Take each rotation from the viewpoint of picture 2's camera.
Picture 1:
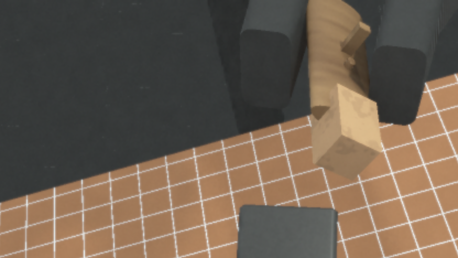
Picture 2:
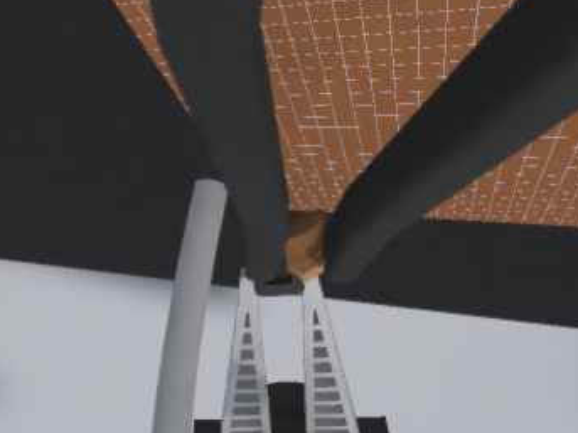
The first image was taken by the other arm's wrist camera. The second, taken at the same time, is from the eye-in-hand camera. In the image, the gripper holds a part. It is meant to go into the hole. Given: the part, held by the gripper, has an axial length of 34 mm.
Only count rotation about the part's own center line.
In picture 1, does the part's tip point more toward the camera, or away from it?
toward
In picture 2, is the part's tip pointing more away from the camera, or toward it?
away
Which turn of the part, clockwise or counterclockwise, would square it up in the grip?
clockwise
